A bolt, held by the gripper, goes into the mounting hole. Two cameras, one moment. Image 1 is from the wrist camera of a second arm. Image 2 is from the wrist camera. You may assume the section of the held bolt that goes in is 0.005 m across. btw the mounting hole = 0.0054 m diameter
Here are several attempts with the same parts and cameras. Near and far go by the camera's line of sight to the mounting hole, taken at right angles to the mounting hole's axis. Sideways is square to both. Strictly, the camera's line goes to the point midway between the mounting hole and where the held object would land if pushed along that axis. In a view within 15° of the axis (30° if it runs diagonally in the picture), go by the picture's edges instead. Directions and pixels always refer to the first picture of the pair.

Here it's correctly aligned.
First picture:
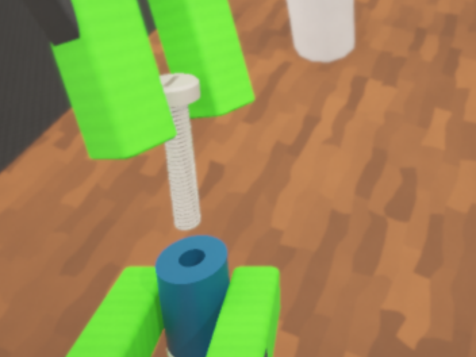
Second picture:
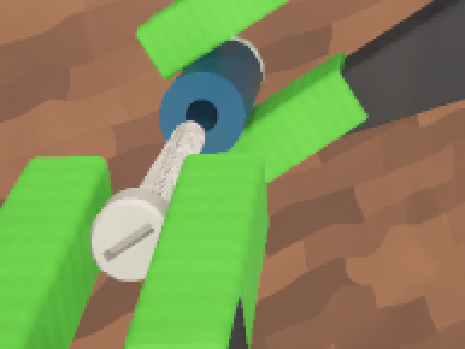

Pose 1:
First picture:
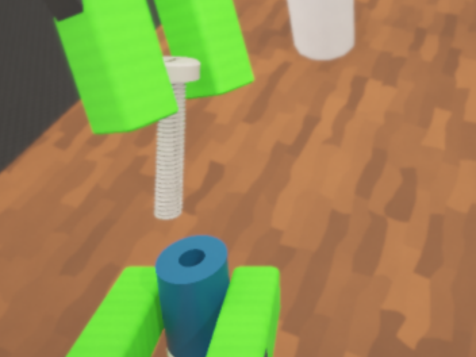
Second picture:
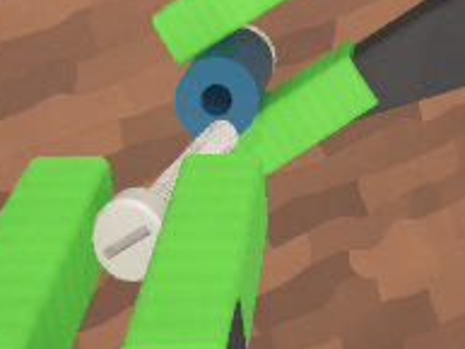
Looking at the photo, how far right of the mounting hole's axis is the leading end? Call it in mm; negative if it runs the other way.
-3.4

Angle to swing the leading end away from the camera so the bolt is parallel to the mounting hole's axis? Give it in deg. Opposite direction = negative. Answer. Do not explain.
6

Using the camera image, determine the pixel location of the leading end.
(168, 213)

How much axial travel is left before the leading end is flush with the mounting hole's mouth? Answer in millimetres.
12.4 mm

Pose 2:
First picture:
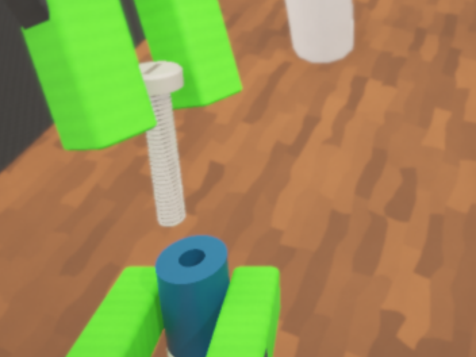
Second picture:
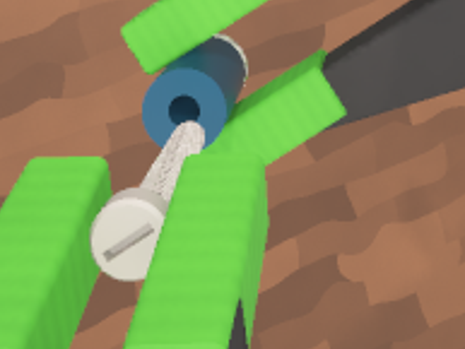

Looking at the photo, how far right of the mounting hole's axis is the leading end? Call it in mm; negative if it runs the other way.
-2.8

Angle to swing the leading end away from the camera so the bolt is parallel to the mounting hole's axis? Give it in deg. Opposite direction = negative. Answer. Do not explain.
0

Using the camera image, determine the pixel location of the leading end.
(171, 218)

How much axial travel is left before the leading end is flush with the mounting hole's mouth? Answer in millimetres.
12.0 mm
